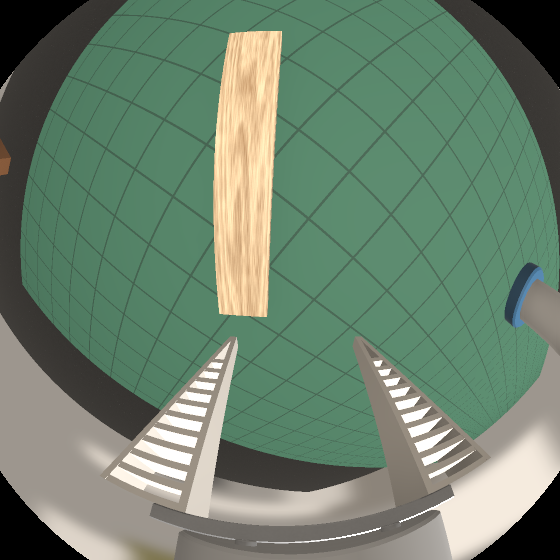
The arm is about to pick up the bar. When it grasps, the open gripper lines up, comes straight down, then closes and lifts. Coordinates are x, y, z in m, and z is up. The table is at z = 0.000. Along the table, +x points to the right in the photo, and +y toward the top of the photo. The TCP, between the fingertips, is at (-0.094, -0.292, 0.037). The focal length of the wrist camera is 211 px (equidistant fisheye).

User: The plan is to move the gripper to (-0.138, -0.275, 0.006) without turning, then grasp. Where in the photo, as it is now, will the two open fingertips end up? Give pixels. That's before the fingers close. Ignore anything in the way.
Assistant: (184, 291) and (281, 293)

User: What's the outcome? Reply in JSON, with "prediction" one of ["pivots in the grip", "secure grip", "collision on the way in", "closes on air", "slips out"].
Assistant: {"prediction": "secure grip"}
